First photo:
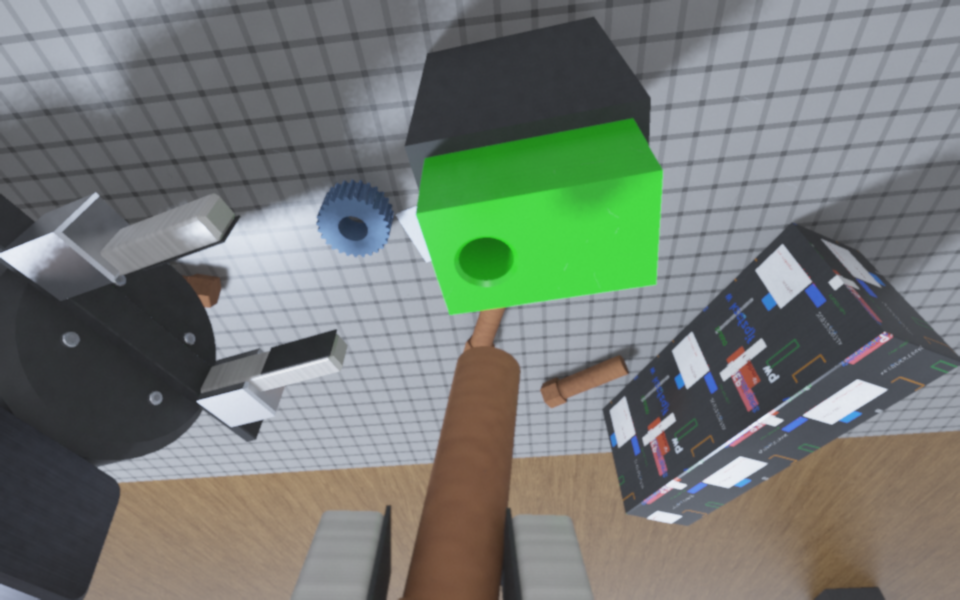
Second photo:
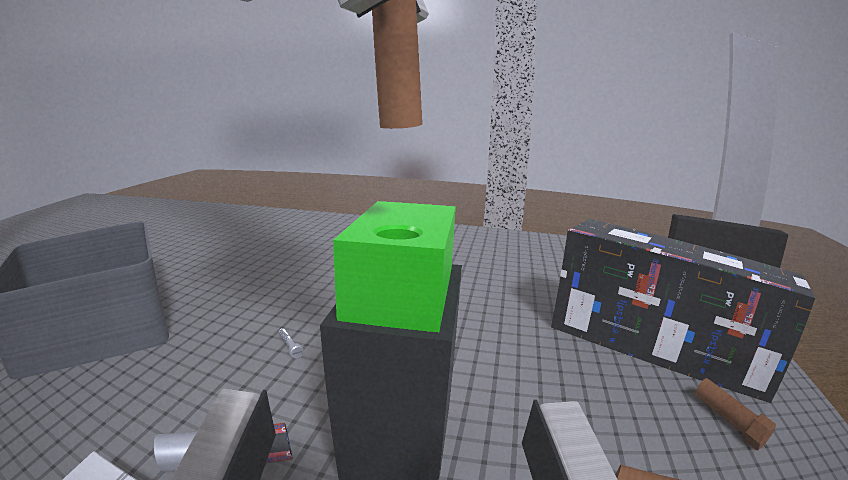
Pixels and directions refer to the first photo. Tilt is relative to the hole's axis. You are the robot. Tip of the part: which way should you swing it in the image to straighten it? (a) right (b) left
b
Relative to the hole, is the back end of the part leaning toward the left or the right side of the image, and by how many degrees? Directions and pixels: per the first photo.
Toward the left side, 8 degrees
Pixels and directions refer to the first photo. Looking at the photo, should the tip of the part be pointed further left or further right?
It should be pointed further left.
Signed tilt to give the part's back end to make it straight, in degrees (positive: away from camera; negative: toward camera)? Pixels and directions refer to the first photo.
+3°
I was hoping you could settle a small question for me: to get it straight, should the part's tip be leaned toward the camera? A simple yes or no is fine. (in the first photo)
Yes
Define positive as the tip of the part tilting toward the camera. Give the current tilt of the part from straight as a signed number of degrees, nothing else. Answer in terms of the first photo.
-3
